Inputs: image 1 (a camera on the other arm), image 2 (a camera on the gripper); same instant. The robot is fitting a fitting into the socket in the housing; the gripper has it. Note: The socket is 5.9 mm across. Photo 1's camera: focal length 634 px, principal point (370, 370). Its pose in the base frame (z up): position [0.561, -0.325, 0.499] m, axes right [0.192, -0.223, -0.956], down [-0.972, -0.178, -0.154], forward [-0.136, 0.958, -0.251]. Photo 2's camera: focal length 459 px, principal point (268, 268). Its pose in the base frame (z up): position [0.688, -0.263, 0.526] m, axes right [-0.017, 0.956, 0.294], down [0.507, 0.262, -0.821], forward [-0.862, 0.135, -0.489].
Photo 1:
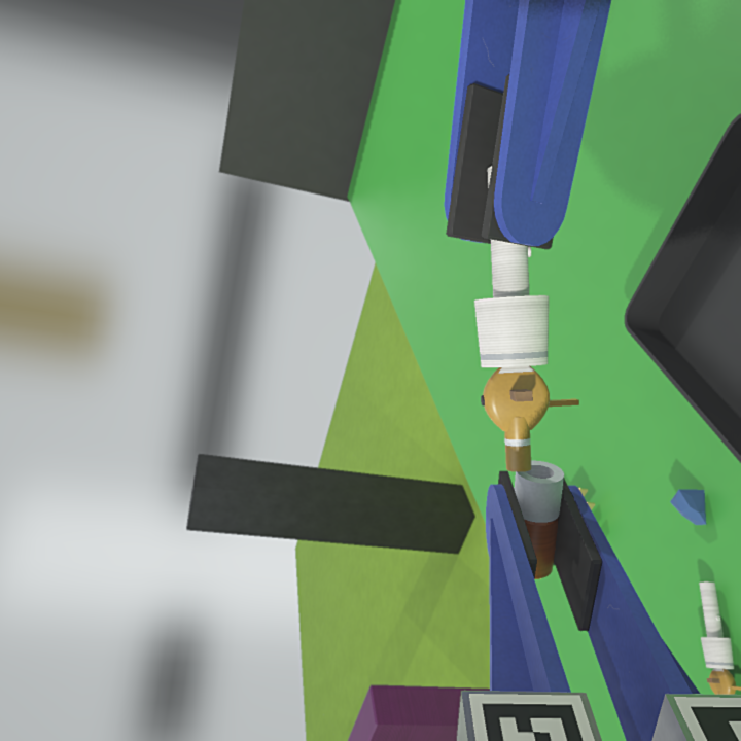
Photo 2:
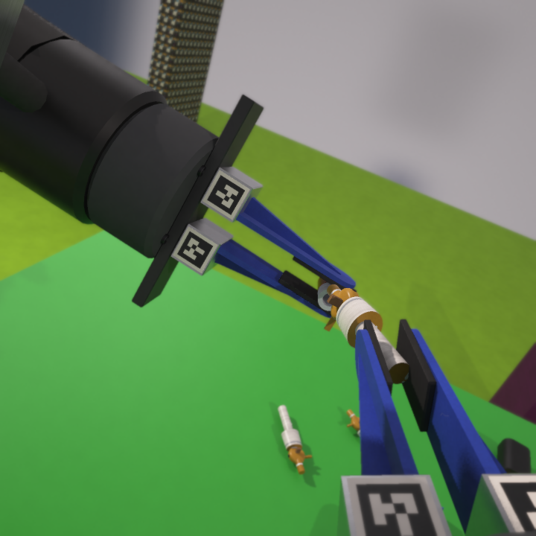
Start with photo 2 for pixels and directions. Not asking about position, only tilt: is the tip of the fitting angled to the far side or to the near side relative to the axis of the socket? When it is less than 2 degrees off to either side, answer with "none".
near side
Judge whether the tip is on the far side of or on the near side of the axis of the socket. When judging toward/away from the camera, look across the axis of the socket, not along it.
near side
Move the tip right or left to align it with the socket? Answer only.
left
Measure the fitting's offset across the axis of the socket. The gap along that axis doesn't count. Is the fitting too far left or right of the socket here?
right
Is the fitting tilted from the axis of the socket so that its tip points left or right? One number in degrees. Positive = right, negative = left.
-15
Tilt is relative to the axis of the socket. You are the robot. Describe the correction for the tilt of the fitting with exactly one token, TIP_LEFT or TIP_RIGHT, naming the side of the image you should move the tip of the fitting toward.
TIP_RIGHT
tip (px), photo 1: (519, 469)
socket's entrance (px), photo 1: (539, 471)
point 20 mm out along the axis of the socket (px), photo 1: (549, 382)
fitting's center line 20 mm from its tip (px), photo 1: (514, 373)
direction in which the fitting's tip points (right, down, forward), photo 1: [0.05, 1.00, 0.05]
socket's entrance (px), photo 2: (329, 299)
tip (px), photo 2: (332, 289)
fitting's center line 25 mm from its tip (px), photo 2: (354, 316)
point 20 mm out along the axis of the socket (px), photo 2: (331, 317)
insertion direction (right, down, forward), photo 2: [0.10, -0.26, 0.96]
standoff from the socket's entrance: 1 mm
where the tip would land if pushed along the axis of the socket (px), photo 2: (332, 288)
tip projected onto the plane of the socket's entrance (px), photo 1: (518, 475)
